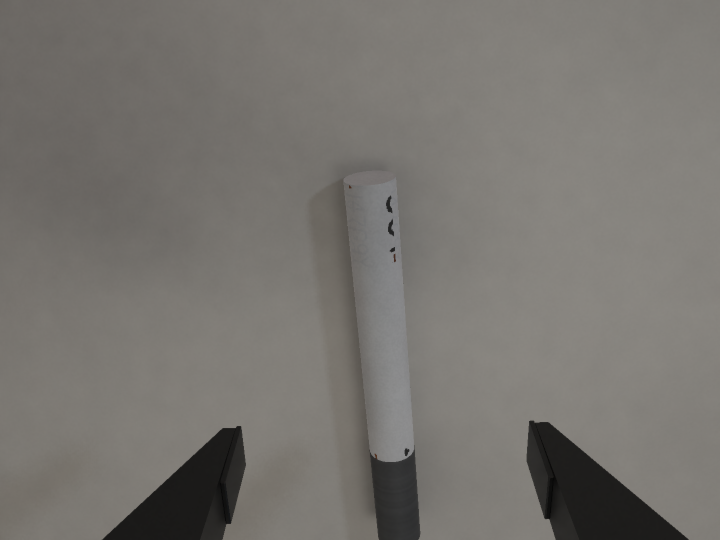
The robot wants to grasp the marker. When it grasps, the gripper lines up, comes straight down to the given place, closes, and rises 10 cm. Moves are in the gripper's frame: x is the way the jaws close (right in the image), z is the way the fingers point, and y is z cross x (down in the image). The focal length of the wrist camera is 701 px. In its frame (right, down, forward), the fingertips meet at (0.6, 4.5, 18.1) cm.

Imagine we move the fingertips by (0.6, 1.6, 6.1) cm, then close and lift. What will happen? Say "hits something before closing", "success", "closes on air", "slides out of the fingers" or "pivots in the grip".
success

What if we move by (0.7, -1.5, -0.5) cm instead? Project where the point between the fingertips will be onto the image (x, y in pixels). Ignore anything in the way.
(414, 404)

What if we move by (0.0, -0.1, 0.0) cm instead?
(384, 439)

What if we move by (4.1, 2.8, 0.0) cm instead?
(536, 525)

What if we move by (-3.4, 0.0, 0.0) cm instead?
(252, 445)

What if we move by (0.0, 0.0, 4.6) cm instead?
(382, 352)

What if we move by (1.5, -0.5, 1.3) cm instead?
(439, 398)

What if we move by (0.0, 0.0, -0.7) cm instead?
(385, 460)
